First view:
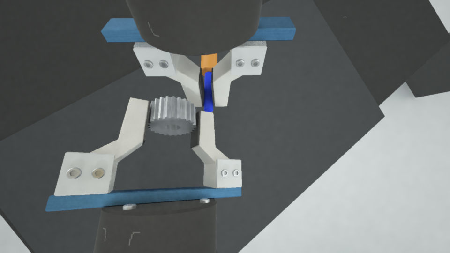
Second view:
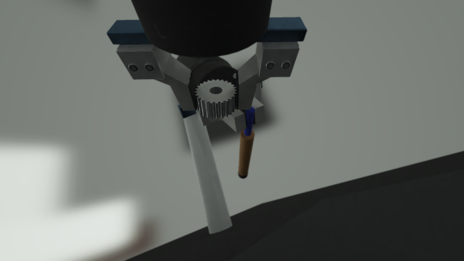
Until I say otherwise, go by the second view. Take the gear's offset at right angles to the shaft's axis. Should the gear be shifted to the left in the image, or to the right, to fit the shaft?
It should be shifted to the right.
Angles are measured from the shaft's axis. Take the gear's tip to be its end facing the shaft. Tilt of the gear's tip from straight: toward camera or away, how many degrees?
Toward, 7°
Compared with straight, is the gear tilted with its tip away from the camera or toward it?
It's tilted with its tip toward the camera.
